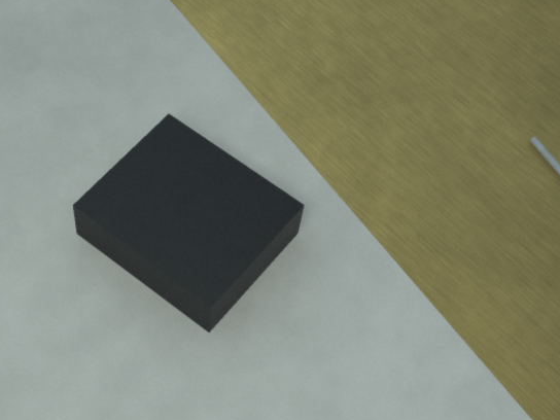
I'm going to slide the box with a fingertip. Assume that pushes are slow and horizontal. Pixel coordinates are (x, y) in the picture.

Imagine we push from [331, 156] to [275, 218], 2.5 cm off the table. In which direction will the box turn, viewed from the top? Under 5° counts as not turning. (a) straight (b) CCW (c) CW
c
